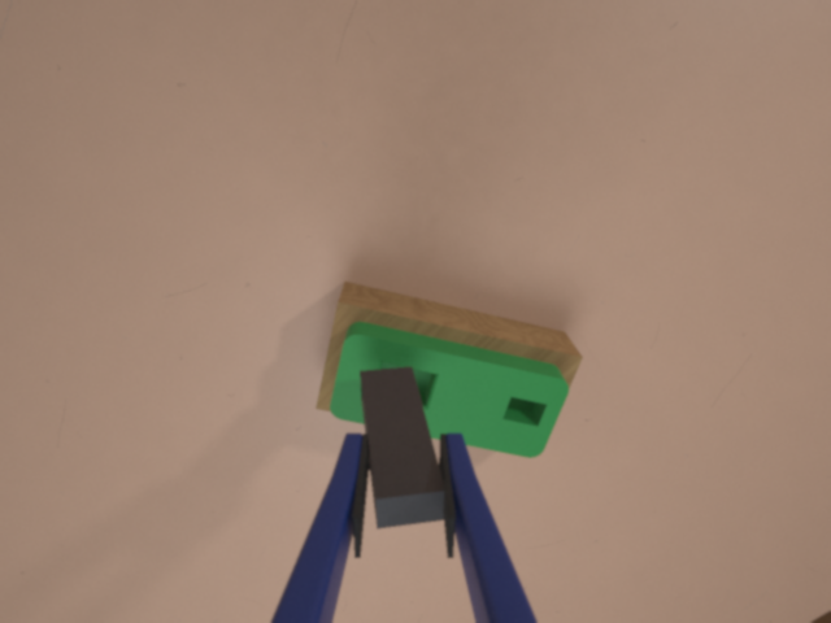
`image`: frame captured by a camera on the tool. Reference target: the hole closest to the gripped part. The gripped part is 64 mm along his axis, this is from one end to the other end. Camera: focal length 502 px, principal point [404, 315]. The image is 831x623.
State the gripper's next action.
Tilt the gripped part's back end 9 deg left and 10 deg to the near side, pivoting on its leading end. Turn it 14 deg clockwise, as seen from its back end. Shift the gripped part 8.2 mm right and 9.2 mm to the far side. Then guide it straight in.
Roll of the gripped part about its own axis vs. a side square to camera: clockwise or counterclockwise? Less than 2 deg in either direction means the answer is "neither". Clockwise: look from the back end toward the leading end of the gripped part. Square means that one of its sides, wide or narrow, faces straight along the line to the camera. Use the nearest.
clockwise
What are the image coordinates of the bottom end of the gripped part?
[386, 382]
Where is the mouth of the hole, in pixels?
[404, 386]
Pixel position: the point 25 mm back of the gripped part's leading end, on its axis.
[394, 424]
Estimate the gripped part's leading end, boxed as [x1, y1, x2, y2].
[359, 366, 412, 397]
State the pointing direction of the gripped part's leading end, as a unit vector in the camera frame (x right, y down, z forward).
[-0.15, -0.53, 0.83]
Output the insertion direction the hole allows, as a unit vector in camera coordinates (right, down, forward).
[0.00, -0.39, 0.92]
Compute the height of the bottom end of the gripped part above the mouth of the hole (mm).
12.7
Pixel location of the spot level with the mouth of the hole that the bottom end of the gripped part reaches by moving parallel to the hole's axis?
[387, 368]
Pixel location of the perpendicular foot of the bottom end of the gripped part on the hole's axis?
[404, 401]
